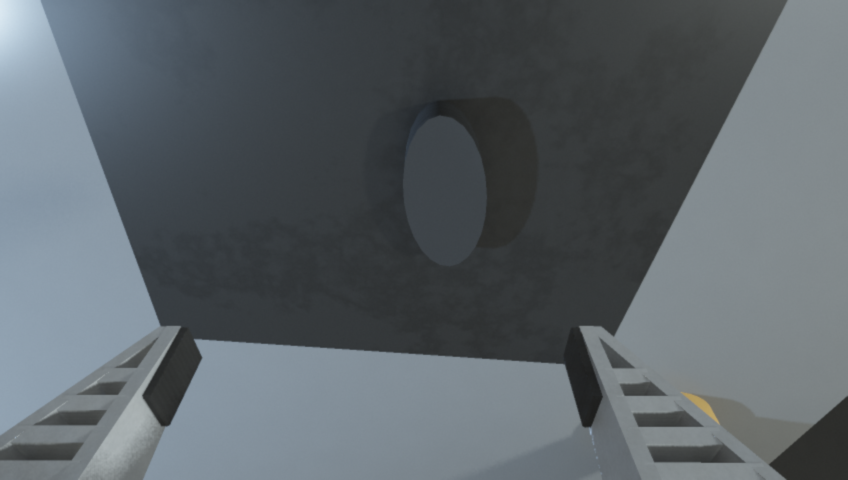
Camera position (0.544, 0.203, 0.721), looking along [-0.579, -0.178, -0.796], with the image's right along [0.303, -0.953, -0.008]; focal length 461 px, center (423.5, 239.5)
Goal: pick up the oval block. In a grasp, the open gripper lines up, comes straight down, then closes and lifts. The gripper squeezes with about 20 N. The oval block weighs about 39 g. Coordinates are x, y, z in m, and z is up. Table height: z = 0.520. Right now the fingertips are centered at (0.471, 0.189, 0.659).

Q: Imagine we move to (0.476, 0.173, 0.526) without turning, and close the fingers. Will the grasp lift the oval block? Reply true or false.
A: false
